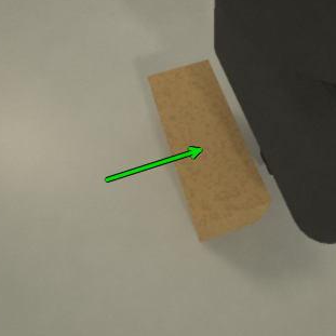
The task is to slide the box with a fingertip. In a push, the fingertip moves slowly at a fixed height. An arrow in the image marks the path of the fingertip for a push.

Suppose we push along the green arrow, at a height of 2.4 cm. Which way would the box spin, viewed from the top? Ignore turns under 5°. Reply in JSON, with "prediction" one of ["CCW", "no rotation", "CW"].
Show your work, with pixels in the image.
The push goes from (106, 179) to (199, 150).
In the image, it goes mostly right.
The center of mass is at (204, 150).
The push's line passes through the center of mass.
Pushing right, through the center of mass, slides it with almost no turn.
Answer: {"prediction": "no rotation"}
